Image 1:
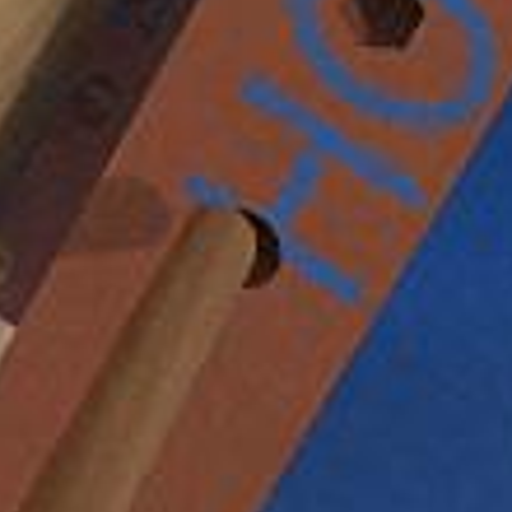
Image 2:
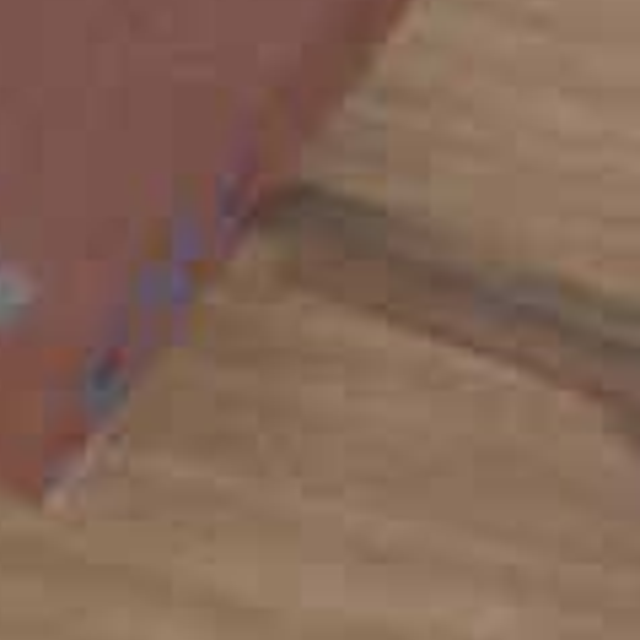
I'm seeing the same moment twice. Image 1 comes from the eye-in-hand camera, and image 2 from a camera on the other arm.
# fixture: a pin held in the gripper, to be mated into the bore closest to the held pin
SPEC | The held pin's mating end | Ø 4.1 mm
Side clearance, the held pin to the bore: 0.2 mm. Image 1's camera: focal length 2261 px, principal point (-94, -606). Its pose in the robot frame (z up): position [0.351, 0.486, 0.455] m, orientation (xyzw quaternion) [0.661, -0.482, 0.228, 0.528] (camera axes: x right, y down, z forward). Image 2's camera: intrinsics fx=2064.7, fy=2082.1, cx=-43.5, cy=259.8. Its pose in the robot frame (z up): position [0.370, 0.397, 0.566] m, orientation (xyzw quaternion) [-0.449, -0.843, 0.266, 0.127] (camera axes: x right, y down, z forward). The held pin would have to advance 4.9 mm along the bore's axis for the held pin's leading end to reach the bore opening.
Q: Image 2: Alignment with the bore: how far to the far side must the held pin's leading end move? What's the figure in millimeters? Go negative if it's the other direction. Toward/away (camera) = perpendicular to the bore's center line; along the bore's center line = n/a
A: 0.3

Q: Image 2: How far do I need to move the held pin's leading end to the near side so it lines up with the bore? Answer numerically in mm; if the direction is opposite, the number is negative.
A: -0.3

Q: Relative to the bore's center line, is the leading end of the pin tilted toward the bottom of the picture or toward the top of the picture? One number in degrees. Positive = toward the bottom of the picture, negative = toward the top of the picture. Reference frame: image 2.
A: 6

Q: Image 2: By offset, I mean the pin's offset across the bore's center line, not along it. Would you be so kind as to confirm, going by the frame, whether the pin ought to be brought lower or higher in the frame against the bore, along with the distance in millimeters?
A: Higher, 2.3 mm

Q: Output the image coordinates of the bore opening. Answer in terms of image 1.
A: (242, 248)

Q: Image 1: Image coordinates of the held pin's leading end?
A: (219, 239)

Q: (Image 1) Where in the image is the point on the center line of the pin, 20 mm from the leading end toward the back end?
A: (108, 445)

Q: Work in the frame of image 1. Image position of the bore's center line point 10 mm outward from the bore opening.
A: (192, 319)

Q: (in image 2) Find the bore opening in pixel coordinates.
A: (239, 186)

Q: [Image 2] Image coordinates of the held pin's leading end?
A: (286, 249)

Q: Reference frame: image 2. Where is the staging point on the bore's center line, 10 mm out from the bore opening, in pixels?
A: (369, 253)

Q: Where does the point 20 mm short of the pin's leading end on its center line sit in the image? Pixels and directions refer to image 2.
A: (572, 358)

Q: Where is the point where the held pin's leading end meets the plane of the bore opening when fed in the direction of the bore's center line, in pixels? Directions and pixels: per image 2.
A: (223, 216)

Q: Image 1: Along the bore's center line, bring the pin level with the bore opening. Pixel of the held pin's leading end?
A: (243, 207)

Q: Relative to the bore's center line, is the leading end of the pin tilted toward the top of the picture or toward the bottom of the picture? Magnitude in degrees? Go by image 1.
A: up, 6 degrees

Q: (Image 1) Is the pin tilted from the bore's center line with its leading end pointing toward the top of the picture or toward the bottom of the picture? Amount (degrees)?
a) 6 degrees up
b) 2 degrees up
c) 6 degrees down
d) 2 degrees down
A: a
